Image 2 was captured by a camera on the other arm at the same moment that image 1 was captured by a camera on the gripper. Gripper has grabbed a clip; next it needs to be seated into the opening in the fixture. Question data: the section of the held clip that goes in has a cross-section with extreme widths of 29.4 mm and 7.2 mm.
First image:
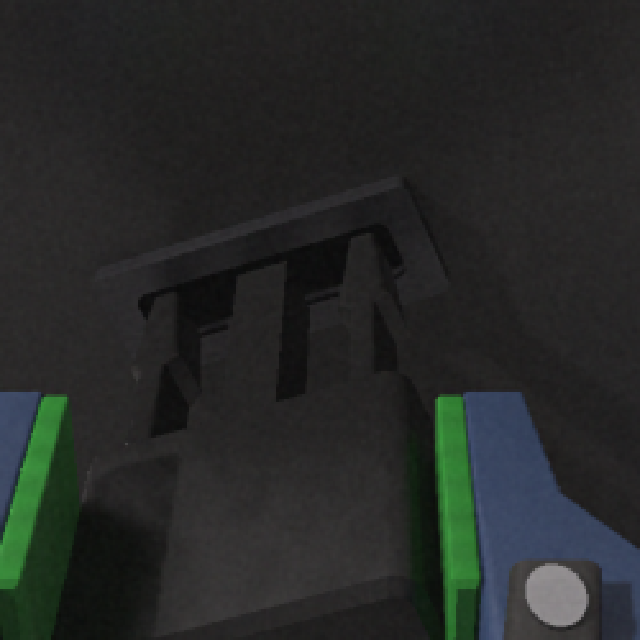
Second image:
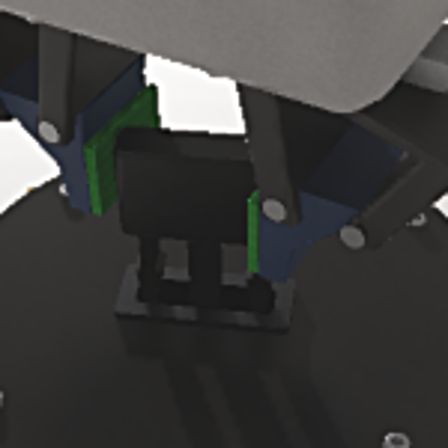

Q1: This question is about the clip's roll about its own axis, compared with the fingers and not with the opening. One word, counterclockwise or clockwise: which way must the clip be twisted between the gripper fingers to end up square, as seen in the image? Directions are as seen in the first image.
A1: clockwise
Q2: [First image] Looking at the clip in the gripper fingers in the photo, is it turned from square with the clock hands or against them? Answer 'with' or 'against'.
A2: against
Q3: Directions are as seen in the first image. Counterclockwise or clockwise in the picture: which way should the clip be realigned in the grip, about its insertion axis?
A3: clockwise
